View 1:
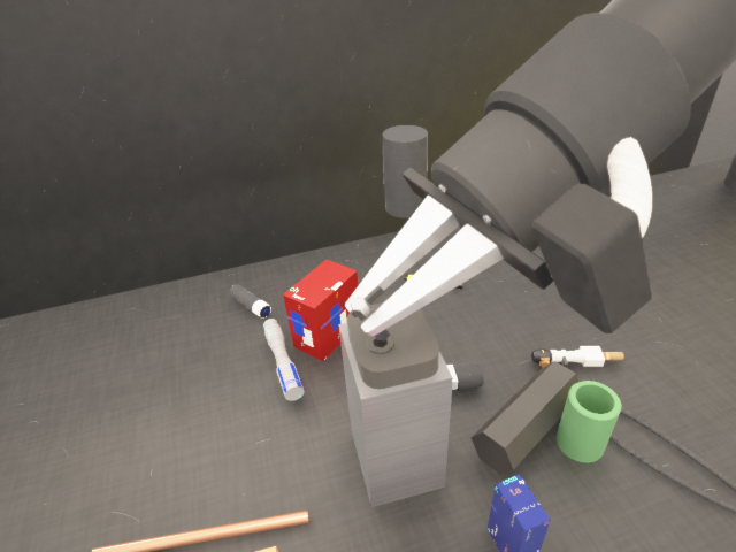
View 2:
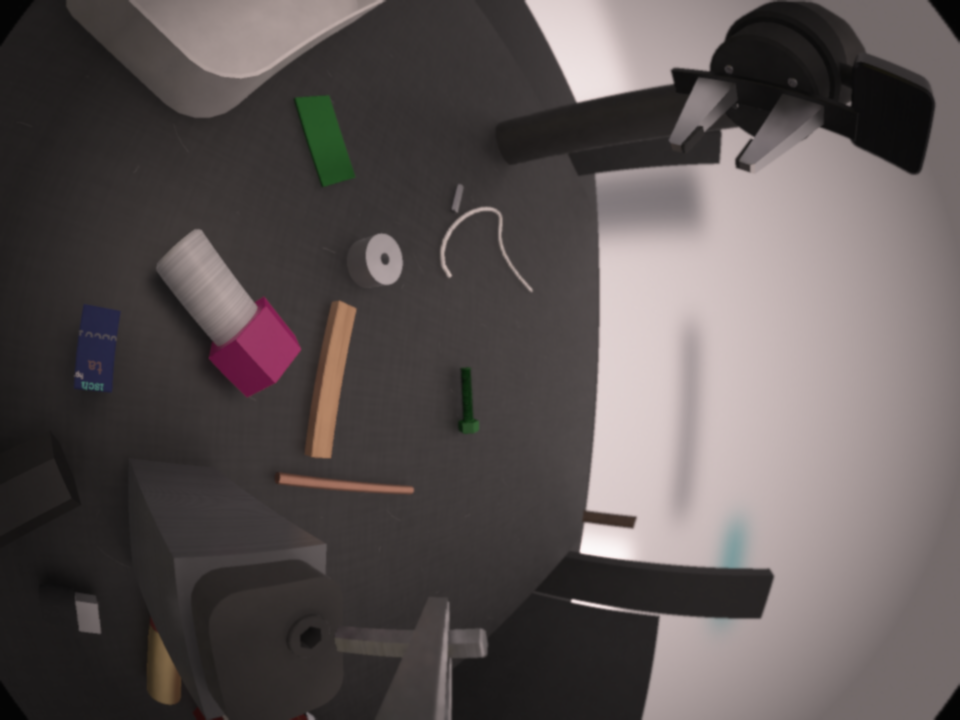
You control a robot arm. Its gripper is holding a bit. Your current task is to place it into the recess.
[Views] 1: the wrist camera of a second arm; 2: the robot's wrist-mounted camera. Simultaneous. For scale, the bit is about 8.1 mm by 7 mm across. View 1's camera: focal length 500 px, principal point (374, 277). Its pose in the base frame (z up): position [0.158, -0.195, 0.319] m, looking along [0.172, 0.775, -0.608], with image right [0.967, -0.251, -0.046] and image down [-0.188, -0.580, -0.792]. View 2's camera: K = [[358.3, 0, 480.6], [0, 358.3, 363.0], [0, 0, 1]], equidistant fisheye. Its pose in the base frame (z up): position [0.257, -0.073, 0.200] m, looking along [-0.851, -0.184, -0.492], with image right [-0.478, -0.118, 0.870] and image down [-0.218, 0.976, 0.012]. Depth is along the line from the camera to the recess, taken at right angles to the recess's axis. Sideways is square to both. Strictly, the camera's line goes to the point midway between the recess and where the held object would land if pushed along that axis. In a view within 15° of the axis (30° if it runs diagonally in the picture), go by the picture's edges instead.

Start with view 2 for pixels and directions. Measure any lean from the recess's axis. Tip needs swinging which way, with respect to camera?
Away from the camera.
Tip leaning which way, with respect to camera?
Toward the camera.
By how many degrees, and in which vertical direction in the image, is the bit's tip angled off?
27° down
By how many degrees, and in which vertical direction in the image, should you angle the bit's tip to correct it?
27° up
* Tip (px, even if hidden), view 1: (383, 334)
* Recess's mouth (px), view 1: (380, 342)
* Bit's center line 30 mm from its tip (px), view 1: (363, 309)
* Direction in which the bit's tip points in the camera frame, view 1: [0.33, 0.48, 0.81]
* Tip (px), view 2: (340, 638)
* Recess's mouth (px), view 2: (310, 637)
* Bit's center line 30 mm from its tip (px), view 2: (455, 644)
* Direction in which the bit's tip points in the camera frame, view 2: [-0.98, 0.17, 0.08]
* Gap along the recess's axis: 13.0 mm
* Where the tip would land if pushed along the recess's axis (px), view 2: (310, 616)
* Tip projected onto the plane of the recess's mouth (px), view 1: (384, 352)
